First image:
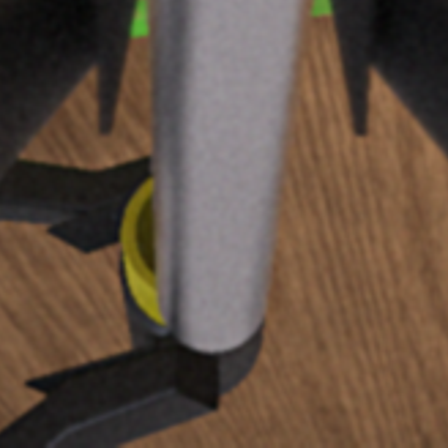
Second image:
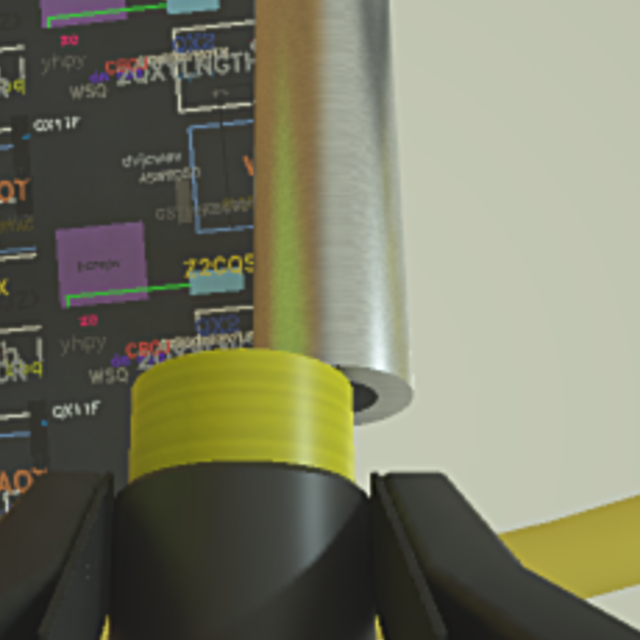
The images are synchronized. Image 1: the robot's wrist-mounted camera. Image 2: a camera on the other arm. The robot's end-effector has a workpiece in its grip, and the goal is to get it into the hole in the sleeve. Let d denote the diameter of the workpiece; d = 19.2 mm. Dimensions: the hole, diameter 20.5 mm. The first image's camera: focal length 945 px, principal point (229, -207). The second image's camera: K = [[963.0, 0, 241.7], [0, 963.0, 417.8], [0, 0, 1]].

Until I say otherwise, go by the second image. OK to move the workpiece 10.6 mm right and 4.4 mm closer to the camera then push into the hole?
No. That move goes the wrong way. Tilt the workpiece's back end 2.0° closer to the camera, pivoting on its tip. Shift the workpiece 10.6 mm left and 4.4 mm closer to the camera. Then guide it straight in.
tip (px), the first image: (212, 290)
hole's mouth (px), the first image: (191, 228)
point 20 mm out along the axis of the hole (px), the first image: (188, 172)
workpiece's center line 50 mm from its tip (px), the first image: (221, 139)
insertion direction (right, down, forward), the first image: [0.00, 0.76, 0.65]
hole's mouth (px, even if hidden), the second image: (242, 391)
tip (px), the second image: (332, 398)
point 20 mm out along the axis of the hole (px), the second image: (242, 238)
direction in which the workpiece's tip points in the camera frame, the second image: [-0.01, 0.93, -0.37]
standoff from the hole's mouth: 0.5 mm
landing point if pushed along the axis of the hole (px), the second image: (332, 402)
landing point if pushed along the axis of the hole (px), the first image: (212, 291)
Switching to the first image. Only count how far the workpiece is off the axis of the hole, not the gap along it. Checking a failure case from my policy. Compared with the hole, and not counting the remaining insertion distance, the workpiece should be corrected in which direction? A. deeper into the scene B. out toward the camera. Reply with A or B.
A
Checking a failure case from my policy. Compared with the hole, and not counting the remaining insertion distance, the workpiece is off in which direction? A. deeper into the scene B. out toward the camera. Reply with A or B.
B
